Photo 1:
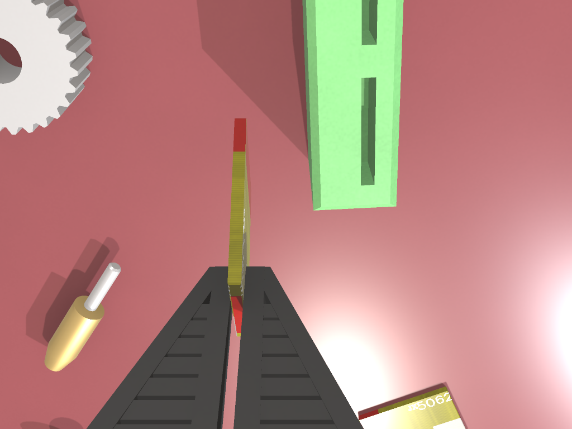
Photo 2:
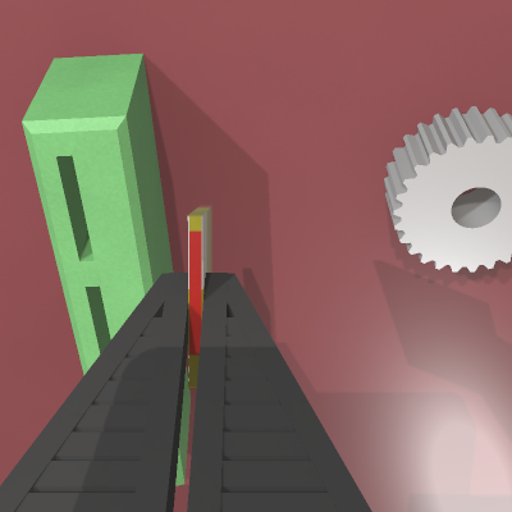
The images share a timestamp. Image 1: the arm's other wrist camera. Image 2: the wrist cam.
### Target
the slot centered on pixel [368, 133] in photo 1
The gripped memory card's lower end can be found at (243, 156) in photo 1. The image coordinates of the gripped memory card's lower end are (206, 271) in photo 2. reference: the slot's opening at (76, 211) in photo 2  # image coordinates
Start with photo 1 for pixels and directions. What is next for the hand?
Swing the gripped memory card's back end 4° right and 31° toward the camera, pivoting on its leading end. Twist it 3° counterclockwise, as seen from its back end. Shift the gripped memory card 25.8 mm right and 5.1 mm away from the camera. Then push it straight in.
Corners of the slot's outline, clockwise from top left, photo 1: (361, 78), (376, 77), (374, 184), (360, 185)
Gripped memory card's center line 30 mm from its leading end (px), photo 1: (238, 301)
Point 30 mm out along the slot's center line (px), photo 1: (388, 196)
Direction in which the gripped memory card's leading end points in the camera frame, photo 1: [0.00, -0.86, 0.50]
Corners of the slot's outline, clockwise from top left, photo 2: (56, 156), (72, 155), (94, 260), (79, 261)
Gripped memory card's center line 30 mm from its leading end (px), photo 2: (196, 299)
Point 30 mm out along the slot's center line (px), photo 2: (43, 314)
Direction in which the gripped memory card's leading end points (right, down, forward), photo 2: [0.00, -0.04, 1.00]
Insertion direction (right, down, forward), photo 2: [0.00, -0.56, 0.83]
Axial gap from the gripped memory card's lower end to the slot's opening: 16.7 mm
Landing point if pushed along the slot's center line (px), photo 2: (209, 218)
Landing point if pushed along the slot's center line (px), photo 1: (247, 125)
